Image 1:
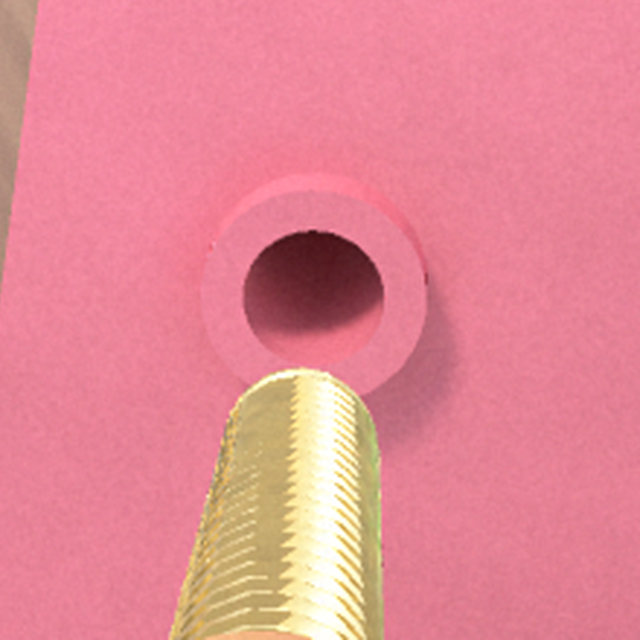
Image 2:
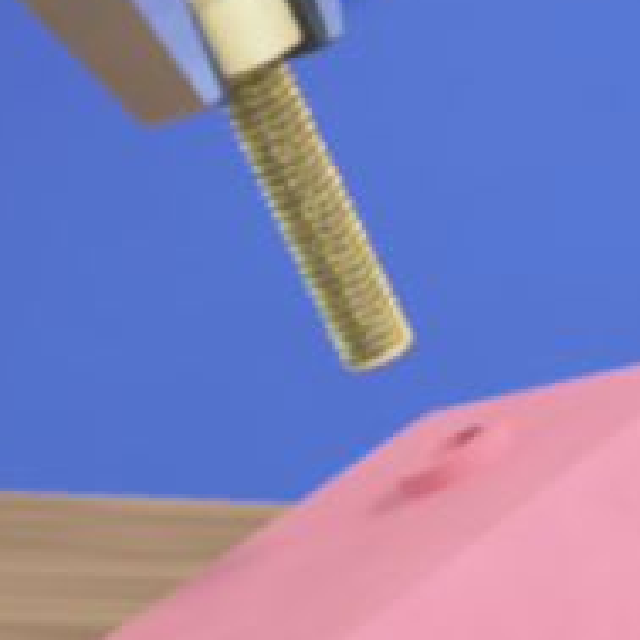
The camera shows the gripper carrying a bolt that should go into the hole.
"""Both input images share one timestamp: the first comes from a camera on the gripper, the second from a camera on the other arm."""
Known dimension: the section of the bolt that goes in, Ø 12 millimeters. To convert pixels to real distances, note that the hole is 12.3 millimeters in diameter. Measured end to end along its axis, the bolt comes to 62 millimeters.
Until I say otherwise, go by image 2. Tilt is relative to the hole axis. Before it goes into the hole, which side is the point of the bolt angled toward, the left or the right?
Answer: It's angled toward the left.
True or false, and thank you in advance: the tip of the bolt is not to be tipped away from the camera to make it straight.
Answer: True
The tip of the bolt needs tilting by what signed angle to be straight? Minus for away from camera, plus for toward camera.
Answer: +10.6°
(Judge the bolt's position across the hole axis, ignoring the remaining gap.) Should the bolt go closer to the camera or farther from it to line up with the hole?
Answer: Closer
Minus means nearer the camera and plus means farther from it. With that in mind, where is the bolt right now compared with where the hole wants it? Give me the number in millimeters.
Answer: +2.3 mm
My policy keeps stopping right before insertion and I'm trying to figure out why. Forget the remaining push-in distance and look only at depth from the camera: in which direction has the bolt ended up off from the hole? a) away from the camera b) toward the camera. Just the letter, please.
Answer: a
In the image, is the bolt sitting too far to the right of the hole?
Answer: No
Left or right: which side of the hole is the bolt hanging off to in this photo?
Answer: left
